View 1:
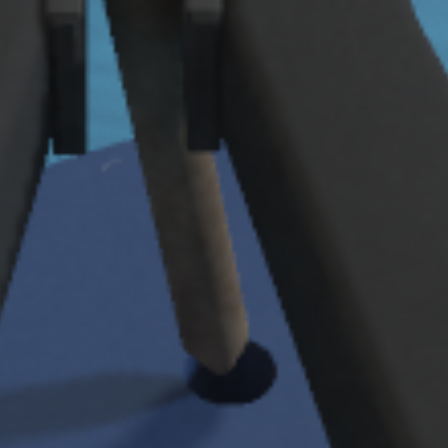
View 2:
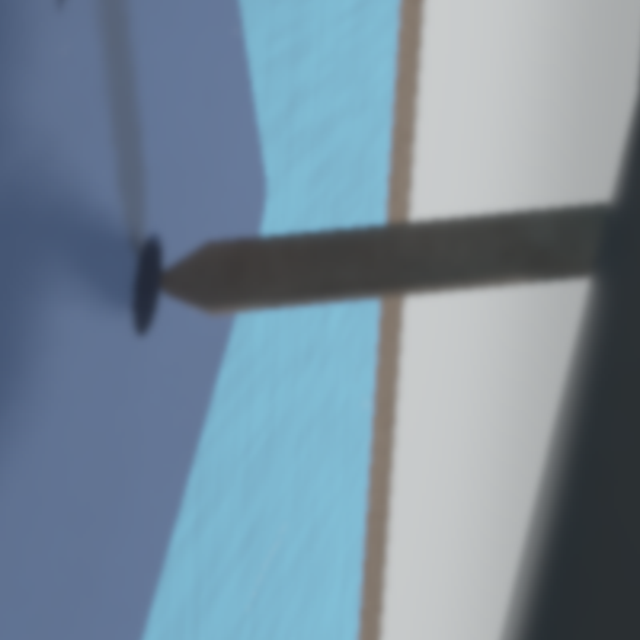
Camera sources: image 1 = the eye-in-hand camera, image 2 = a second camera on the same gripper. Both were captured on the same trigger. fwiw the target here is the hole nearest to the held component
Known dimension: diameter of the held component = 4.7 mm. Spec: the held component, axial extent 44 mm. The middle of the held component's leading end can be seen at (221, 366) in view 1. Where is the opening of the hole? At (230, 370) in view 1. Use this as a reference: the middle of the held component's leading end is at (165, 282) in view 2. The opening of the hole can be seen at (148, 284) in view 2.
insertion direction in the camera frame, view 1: [0.00, 0.71, 0.70]
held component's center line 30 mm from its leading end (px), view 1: (145, 14)
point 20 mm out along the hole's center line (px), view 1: (232, 160)
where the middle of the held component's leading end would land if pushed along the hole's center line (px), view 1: (221, 378)
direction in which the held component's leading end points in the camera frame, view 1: [0.16, 0.76, 0.64]
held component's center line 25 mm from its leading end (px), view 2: (565, 243)
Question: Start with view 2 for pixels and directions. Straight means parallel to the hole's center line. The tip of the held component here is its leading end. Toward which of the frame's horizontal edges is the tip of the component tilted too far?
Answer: Toward the bottom edge
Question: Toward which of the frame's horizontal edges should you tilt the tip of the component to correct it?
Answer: Toward the top edge
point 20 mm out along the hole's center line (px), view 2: (466, 310)
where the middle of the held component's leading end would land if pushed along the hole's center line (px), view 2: (144, 281)
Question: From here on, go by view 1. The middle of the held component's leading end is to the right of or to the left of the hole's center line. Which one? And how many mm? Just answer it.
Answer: left, 0.6 mm
